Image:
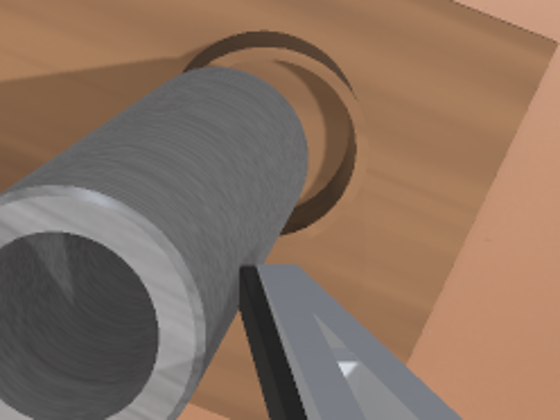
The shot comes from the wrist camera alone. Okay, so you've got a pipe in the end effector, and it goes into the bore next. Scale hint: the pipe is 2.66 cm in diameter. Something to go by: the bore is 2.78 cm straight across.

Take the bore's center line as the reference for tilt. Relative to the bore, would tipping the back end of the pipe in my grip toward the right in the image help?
Yes
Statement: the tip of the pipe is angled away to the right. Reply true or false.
true
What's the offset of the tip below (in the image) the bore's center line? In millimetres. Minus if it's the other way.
-0.8
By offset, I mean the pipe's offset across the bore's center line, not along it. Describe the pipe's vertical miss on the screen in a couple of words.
Too far up
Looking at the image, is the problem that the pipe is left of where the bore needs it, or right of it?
It's left of it.
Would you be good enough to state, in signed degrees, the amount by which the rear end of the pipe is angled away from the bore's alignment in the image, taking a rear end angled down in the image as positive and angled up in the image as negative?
-2°
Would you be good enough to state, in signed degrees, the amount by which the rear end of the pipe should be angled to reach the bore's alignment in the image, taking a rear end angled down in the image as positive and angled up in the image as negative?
+2°
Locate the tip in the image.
x=217, y=156
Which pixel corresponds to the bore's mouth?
x=263, y=149
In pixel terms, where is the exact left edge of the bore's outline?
x=172, y=147
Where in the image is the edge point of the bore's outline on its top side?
x=266, y=59
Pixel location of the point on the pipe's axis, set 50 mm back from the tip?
x=141, y=240
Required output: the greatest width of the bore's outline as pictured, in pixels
184 px
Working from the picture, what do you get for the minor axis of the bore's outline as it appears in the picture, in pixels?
177 px
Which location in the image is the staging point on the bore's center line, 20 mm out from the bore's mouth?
x=267, y=183
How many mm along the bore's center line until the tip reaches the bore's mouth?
Unclear from nearly end-on: probably 2 to 25 mm. A look from the side would settle it.
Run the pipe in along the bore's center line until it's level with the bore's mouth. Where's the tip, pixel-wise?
x=217, y=143
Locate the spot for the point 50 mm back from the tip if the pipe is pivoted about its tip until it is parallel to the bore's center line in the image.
x=214, y=261
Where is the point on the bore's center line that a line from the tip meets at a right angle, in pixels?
x=265, y=163
